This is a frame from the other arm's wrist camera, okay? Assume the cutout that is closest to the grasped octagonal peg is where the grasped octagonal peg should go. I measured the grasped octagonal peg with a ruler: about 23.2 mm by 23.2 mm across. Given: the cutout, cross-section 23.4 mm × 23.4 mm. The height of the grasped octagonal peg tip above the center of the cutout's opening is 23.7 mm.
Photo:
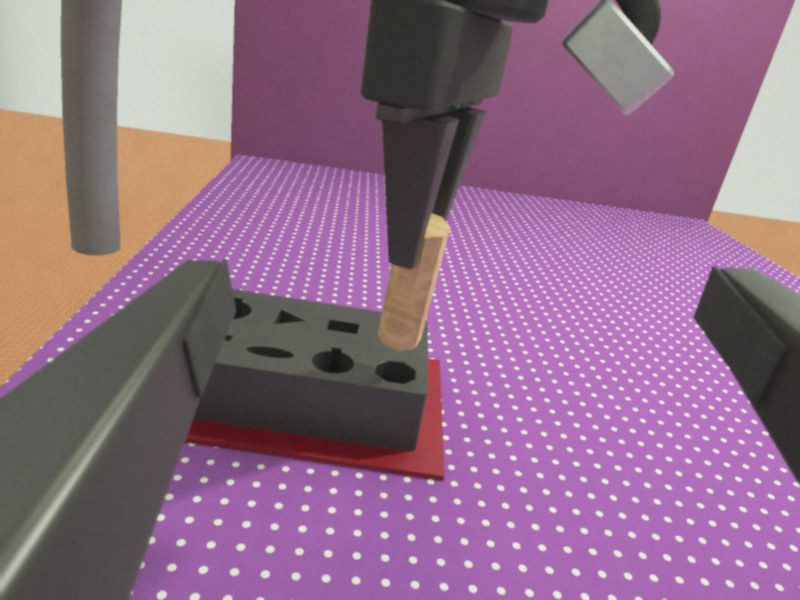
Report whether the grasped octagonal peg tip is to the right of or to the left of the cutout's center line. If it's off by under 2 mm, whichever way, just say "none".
none

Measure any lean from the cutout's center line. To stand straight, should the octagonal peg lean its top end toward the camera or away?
away

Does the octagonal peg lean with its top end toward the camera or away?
toward

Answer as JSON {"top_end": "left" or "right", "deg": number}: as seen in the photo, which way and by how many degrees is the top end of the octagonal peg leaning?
{"top_end": "right", "deg": 2}
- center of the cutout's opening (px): (395, 371)
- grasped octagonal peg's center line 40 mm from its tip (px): (412, 281)
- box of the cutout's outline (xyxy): [375, 360, 415, 383]
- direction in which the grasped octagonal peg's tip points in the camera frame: [-0.17, 0.76, 0.62]
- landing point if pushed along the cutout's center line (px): (393, 370)
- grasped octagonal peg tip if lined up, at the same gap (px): (401, 336)
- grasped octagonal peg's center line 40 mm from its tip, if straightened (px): (410, 272)
